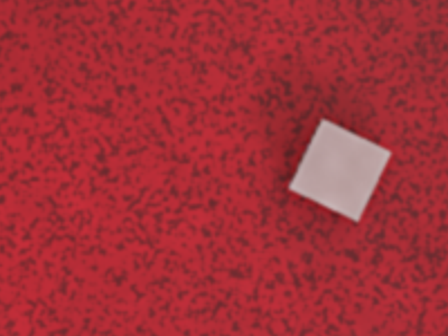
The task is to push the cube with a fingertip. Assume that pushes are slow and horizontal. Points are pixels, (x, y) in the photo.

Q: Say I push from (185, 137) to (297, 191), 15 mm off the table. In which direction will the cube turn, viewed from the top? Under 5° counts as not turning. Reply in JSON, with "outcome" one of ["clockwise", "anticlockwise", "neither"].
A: {"outcome": "anticlockwise"}
